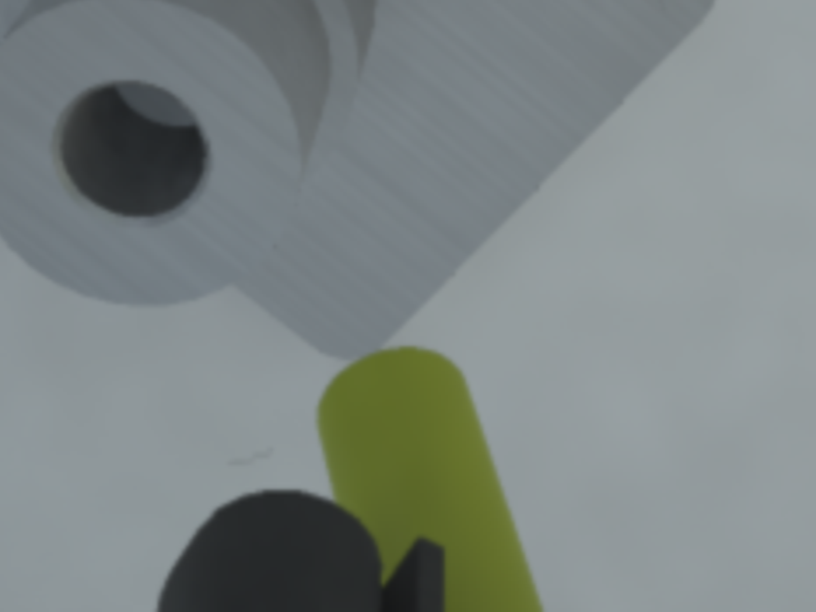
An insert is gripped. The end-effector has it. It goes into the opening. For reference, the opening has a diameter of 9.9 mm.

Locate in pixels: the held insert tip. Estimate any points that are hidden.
[392, 407]

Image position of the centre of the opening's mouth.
[131, 154]

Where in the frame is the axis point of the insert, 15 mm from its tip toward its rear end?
[448, 600]

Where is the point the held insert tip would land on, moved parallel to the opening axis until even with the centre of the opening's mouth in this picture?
[410, 304]

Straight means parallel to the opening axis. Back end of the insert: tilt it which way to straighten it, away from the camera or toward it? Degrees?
Toward the camera, 5°

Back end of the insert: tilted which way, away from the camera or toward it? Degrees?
Away from the camera, 5°

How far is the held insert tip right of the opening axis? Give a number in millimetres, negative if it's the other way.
+21

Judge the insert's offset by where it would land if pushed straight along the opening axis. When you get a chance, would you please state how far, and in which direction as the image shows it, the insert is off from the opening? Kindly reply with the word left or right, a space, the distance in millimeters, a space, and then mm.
right 21 mm

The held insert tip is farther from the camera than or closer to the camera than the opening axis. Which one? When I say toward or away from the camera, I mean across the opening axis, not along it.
farther

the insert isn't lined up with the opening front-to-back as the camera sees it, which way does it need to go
forward, toward the camera
